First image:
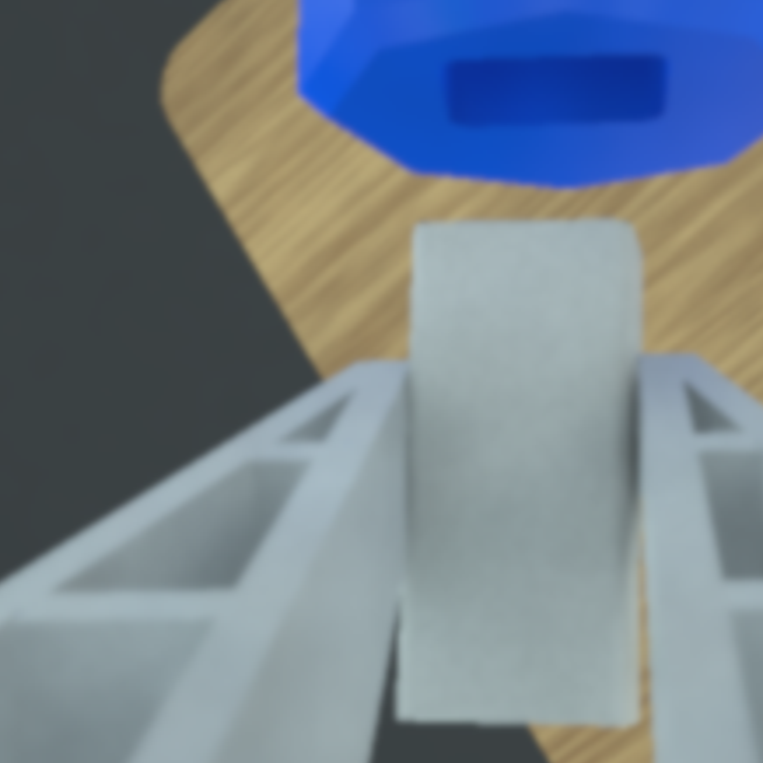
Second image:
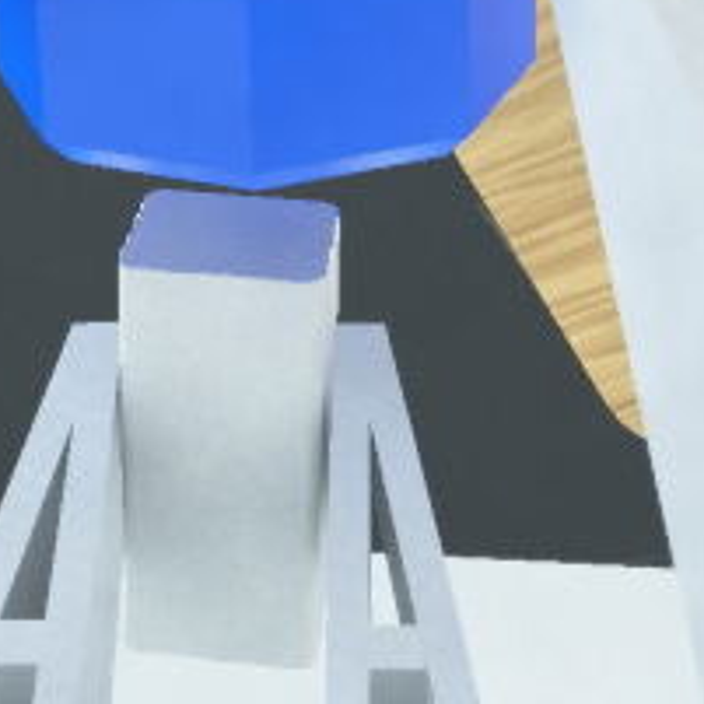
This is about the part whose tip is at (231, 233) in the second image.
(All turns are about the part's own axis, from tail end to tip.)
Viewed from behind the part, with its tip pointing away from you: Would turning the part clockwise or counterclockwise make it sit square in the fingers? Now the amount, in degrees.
5 degrees clockwise
